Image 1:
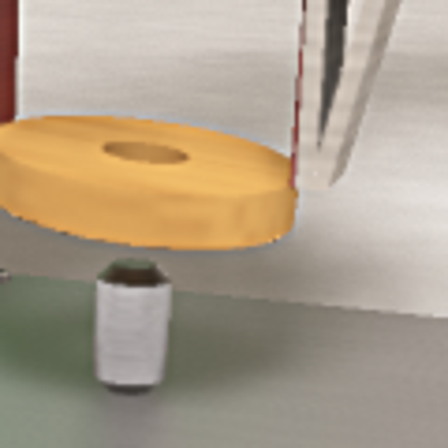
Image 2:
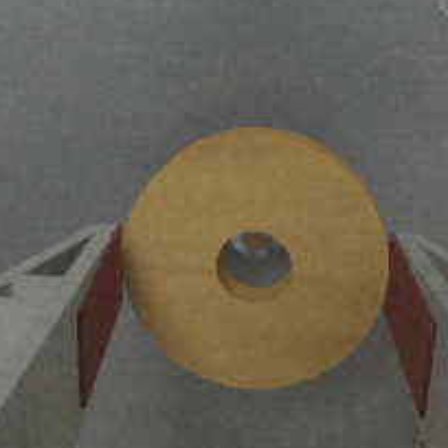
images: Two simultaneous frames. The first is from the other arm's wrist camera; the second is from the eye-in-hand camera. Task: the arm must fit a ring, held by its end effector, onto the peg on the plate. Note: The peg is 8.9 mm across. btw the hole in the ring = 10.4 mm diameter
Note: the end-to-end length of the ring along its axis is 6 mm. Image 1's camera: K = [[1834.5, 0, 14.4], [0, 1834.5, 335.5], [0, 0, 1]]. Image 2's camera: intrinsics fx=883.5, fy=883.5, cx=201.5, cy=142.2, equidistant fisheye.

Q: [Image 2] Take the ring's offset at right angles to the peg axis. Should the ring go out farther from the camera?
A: No

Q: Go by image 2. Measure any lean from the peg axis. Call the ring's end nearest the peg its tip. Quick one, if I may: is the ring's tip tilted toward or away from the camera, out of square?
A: Away

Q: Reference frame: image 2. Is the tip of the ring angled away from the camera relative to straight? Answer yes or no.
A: yes

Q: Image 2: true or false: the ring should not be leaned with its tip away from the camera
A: true

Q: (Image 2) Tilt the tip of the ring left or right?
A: Left

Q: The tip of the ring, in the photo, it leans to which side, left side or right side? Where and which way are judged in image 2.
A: right
